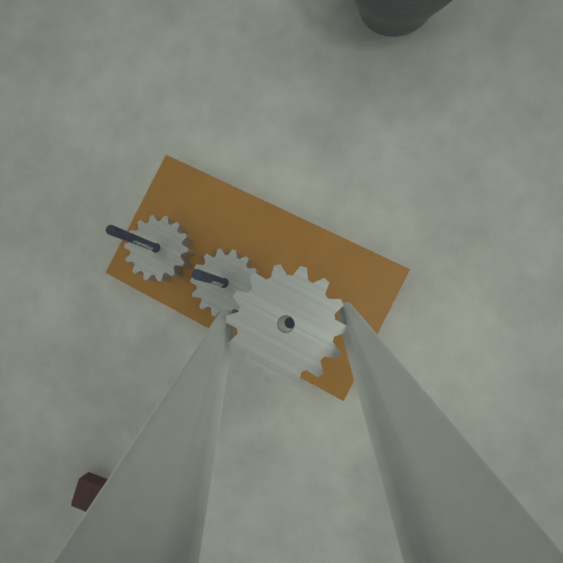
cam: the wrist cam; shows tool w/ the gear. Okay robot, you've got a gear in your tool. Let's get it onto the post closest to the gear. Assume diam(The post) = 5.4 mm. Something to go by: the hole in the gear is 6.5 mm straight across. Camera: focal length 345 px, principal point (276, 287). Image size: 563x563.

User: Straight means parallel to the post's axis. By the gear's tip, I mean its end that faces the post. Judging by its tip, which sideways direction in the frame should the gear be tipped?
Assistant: Right

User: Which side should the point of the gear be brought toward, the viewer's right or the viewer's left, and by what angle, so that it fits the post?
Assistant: The viewer's right, 5°
